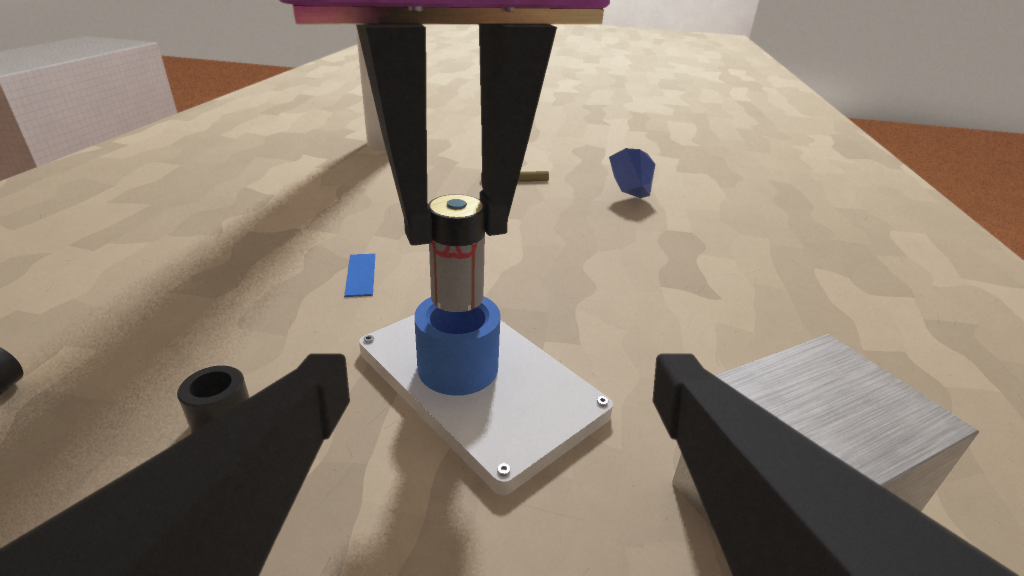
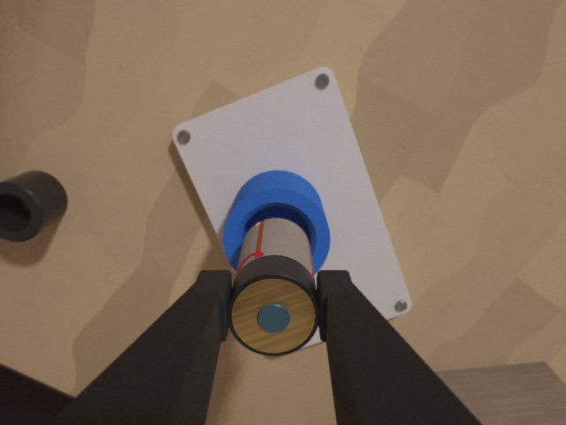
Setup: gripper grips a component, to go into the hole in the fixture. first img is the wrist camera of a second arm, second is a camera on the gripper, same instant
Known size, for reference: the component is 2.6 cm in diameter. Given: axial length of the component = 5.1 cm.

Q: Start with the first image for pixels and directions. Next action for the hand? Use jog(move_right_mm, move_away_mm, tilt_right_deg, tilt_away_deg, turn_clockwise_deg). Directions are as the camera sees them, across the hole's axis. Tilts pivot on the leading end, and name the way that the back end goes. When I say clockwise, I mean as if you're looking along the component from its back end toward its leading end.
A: jog(0.1, -0.1, 0, 0, 0)
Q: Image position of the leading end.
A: (457, 297)
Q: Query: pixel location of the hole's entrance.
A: (457, 314)
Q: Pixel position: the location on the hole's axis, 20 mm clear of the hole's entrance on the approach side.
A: (457, 281)
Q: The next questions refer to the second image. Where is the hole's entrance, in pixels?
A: (276, 240)
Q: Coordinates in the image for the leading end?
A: (276, 250)
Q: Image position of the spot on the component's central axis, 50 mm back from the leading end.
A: (273, 316)
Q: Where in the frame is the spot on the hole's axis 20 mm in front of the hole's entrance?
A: (275, 260)
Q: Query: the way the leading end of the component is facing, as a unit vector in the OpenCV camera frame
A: [0.00, -0.30, 0.95]
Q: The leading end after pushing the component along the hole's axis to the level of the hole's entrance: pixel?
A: (276, 240)
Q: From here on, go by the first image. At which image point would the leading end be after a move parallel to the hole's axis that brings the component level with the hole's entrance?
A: (457, 314)
